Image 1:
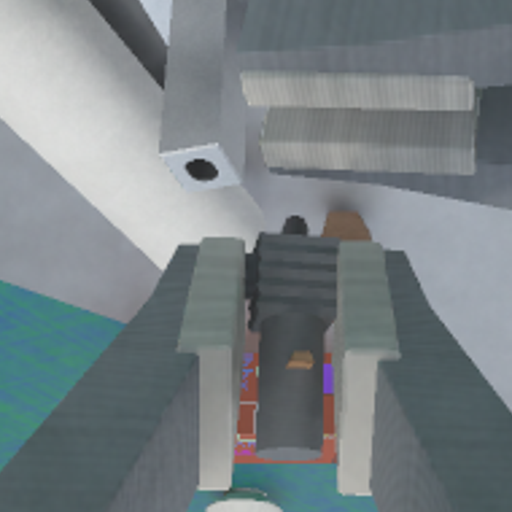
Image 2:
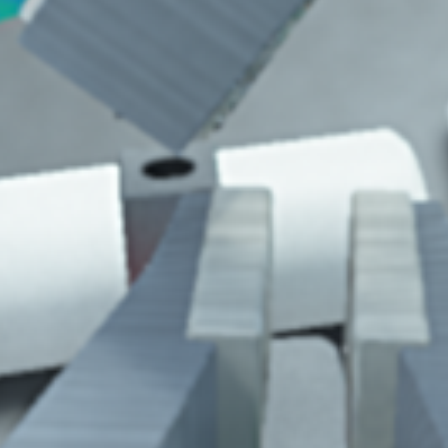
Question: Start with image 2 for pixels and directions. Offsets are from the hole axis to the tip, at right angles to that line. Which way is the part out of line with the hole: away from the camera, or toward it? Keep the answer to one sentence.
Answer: It is out of line toward the camera.
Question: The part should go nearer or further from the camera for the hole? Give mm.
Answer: Further, 19 mm.
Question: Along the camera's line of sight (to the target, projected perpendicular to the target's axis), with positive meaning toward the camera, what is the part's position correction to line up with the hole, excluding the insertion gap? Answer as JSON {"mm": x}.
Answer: {"mm": -19}
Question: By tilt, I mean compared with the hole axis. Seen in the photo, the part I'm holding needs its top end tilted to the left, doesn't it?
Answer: No
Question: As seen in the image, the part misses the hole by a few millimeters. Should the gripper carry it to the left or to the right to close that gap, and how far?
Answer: To the left, 5 mm
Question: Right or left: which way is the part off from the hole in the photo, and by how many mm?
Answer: Right, 5 mm
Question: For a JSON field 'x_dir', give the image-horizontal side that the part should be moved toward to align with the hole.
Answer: left
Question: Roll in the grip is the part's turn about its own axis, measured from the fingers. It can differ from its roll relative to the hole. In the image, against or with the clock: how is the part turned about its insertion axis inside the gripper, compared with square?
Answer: with the clock
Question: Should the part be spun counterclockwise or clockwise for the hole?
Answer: Counterclockwise
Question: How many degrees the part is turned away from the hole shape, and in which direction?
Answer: 26° clockwise
